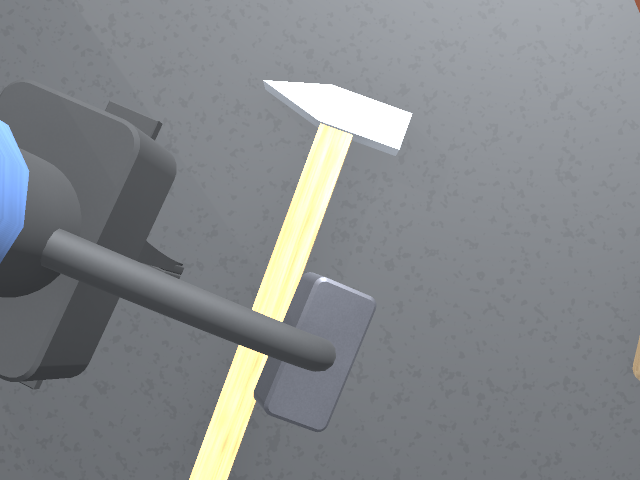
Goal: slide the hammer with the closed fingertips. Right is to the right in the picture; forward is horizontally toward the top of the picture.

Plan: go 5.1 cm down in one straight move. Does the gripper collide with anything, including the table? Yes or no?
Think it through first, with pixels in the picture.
Path of the gripper's tip: (171, 271) to (185, 273)
Height above the table: 7.5 cm to 2.4 cm
Nothing is in the way.
Answer: No
